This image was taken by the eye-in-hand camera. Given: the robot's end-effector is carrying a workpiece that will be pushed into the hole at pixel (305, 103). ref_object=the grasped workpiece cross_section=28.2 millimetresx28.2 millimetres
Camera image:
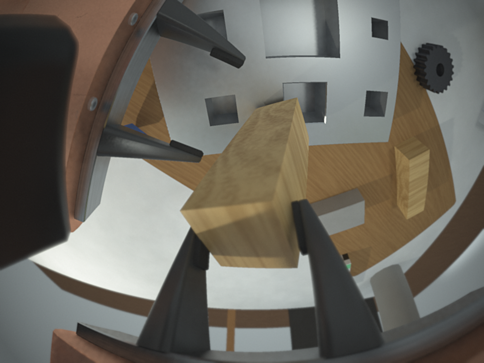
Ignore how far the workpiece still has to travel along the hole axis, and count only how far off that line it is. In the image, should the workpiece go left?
No
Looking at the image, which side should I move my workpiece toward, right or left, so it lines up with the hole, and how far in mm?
Right, 16 mm
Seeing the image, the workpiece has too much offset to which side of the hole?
The left
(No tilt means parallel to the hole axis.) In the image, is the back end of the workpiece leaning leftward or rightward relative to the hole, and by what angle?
Leftward, 16°
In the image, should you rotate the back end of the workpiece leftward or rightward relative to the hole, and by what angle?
Rightward, 16°
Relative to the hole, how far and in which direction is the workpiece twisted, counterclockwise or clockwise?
It's twisted 16° counterclockwise.
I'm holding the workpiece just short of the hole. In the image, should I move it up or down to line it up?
up
